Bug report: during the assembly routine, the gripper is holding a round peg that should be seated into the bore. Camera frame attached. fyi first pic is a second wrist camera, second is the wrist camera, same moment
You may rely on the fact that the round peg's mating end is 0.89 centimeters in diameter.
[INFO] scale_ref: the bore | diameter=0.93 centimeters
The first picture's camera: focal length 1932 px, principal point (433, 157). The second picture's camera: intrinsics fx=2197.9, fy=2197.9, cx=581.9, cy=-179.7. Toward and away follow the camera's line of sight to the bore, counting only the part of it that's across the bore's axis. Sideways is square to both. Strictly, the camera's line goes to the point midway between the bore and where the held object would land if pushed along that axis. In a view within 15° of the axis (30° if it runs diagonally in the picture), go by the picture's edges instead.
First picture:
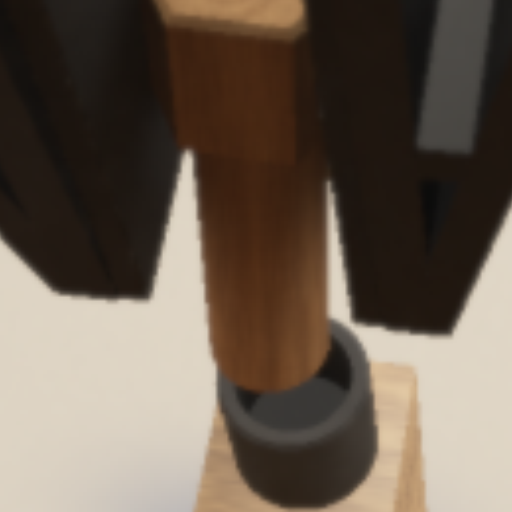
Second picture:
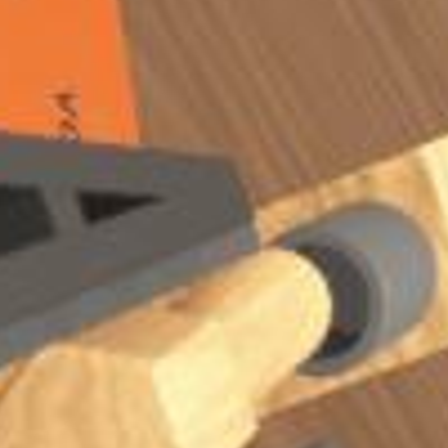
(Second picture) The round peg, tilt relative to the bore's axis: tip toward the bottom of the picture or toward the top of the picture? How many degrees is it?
up, 4 deg
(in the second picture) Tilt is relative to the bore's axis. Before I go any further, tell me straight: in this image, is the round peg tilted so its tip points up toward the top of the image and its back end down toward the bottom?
Yes
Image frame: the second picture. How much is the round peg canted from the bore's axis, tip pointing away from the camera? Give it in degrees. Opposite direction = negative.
+6
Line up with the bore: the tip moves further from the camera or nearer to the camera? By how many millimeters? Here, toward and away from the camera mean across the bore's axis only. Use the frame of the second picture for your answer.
0 mm
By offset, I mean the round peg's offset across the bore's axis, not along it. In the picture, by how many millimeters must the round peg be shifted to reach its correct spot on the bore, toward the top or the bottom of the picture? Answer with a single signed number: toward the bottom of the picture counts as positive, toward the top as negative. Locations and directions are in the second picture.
+1 mm
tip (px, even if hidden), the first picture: (269, 347)
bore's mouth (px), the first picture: (292, 376)
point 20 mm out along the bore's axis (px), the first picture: (267, 251)
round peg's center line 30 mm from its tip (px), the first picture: (257, 90)
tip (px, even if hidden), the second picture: (276, 305)
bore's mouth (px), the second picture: (315, 301)
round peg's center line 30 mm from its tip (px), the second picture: (151, 404)
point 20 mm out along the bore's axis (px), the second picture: (211, 358)
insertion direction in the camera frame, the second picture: [0.25, 0.01, 0.97]
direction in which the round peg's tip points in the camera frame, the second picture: [0.12, 0.01, 0.99]
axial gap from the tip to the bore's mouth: 6 mm
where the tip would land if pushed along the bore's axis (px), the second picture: (304, 290)
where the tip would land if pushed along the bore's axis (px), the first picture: (277, 380)
